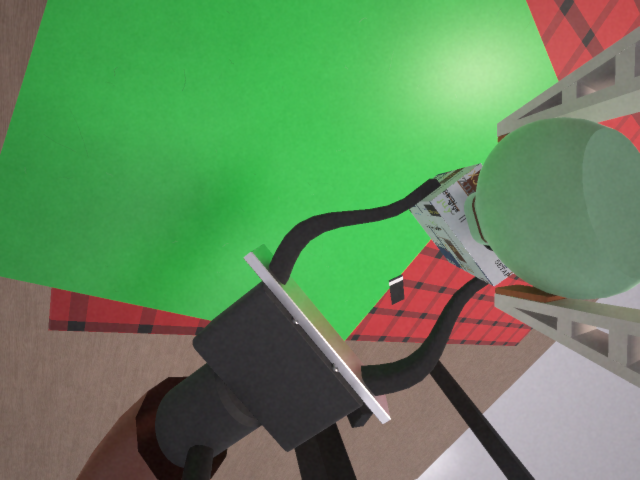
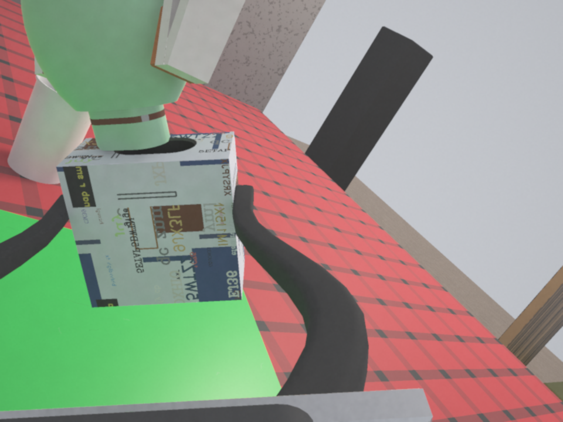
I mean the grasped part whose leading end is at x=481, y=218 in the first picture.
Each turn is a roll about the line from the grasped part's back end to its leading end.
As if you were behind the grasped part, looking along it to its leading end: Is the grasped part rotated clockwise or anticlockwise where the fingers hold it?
Anticlockwise
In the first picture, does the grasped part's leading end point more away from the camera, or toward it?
Away
